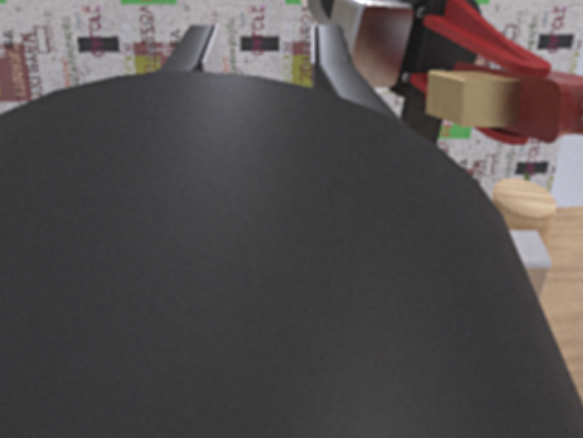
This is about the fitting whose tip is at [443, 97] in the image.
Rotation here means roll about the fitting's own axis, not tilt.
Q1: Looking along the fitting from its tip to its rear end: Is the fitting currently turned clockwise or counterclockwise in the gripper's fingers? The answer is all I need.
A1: counterclockwise
